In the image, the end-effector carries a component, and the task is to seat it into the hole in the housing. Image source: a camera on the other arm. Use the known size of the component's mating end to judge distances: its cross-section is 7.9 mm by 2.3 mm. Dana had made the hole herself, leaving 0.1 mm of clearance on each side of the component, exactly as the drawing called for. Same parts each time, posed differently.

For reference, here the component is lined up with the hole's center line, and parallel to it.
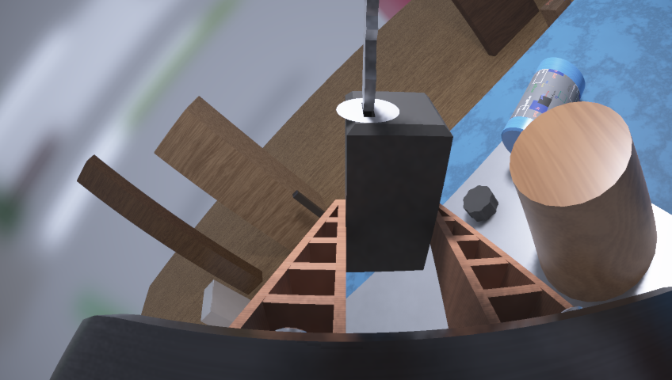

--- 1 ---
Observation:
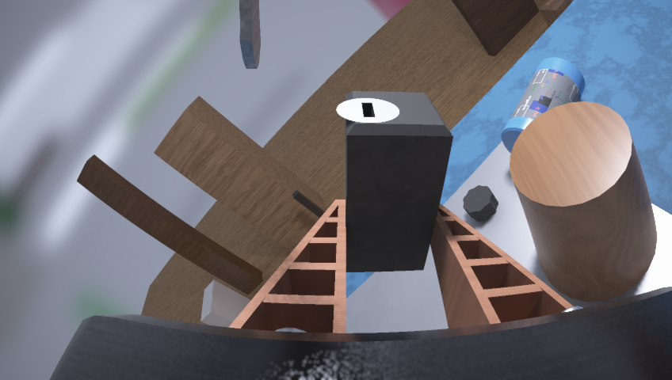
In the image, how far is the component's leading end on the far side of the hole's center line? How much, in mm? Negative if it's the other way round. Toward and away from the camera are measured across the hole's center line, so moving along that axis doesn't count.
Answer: -1
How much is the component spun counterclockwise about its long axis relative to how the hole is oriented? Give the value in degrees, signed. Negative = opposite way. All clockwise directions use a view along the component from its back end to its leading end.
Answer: +1
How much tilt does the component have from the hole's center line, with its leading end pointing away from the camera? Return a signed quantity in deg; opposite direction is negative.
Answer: +19
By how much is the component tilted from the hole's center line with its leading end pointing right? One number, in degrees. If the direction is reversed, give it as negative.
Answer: -4
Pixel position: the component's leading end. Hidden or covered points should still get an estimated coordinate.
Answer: x=252, y=65
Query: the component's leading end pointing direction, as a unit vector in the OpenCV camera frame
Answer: [-0.11, 0.57, 0.82]
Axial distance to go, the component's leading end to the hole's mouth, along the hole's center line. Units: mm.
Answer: 12 mm

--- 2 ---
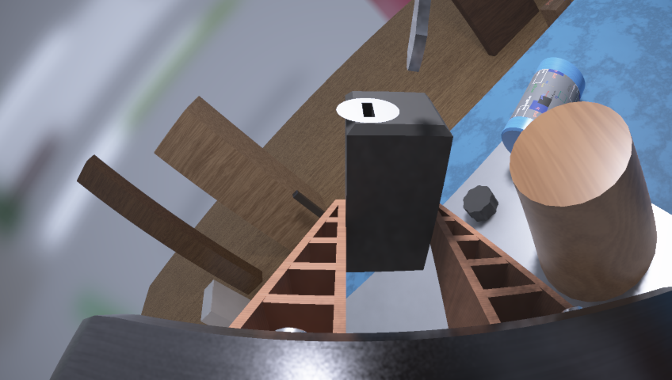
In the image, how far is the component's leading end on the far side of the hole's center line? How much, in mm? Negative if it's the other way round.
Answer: -1
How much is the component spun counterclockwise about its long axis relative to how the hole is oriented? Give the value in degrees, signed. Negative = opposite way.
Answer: -5
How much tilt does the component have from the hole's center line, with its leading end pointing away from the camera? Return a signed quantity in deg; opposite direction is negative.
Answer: -1
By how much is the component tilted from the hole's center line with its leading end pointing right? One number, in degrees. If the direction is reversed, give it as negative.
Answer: -5
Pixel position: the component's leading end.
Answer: x=412, y=69
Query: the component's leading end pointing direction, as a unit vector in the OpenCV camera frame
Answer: [-0.08, 0.80, 0.59]
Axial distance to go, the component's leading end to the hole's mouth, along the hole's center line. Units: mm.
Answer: 10 mm
